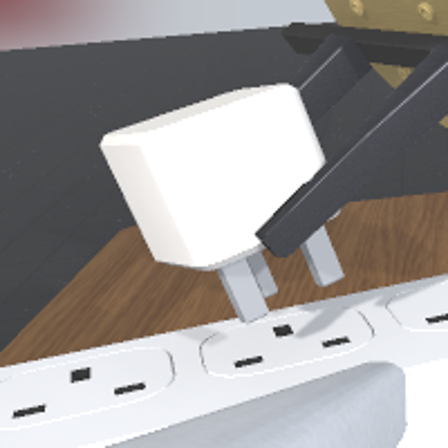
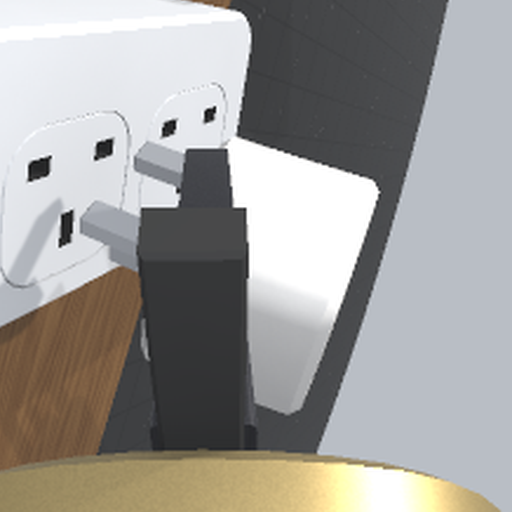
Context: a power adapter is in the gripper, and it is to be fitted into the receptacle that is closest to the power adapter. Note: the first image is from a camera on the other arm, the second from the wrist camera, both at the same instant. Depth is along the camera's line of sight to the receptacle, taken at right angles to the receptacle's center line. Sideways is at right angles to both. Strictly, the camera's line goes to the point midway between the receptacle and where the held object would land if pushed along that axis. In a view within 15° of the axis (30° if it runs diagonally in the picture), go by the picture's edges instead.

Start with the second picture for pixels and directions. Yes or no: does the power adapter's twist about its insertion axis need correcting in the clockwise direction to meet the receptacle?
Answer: Yes
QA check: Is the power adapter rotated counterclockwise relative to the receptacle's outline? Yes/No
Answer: Yes
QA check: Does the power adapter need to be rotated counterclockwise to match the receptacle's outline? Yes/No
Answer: No
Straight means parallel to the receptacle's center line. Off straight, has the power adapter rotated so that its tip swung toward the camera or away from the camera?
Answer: Toward the camera
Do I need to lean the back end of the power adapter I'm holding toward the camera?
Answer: Yes.
